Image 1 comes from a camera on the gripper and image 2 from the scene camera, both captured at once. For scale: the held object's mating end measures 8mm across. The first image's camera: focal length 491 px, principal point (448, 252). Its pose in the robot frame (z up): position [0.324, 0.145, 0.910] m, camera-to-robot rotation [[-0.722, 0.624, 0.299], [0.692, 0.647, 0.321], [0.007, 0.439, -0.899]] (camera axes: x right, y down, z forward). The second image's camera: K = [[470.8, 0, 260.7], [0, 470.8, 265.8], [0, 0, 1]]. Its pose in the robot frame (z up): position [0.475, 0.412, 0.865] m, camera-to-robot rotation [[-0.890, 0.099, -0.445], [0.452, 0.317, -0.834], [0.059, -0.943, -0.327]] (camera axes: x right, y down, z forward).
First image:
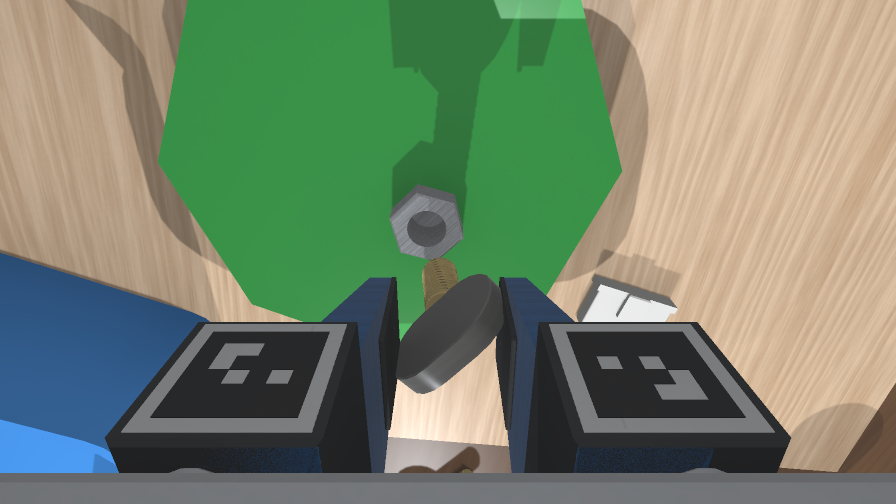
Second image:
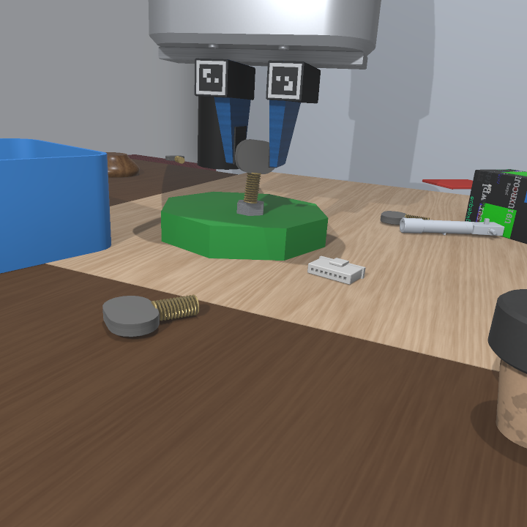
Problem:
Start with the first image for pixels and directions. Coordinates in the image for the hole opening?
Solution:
(426, 229)

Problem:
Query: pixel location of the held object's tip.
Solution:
(439, 272)

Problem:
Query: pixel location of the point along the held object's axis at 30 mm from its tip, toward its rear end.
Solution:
(450, 349)

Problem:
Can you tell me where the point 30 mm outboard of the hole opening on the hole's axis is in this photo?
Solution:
(420, 301)

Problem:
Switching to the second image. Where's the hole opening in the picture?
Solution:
(250, 201)

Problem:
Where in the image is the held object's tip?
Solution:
(250, 202)

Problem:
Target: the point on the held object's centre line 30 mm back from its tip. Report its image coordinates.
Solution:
(257, 146)

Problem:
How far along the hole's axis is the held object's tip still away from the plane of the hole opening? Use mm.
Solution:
2.0 mm

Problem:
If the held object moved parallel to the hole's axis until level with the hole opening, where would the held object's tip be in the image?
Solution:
(250, 205)

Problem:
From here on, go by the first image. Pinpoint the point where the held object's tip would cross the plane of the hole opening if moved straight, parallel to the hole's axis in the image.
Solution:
(439, 268)

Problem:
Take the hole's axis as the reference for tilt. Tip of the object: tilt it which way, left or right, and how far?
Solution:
4° to the right

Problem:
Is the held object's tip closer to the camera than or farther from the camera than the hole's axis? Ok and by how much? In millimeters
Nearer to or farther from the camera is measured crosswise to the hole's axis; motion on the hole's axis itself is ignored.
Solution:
Farther, 9.7 mm

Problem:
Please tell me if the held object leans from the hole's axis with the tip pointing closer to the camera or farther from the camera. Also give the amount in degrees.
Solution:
Farther, 3 deg

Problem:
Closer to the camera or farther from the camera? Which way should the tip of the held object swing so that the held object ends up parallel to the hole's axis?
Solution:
Closer

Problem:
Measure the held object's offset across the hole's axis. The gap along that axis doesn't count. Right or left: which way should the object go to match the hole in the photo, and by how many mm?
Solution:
Left, 3.3 mm

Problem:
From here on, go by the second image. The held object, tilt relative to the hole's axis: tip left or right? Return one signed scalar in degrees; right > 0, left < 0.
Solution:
-5

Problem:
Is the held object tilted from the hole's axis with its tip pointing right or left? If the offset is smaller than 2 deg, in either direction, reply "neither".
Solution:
Left

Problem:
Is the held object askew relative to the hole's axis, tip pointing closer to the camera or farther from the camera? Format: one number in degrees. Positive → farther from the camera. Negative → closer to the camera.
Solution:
-1

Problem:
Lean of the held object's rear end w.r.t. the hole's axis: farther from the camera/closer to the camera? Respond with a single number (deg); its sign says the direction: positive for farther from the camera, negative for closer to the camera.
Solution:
1
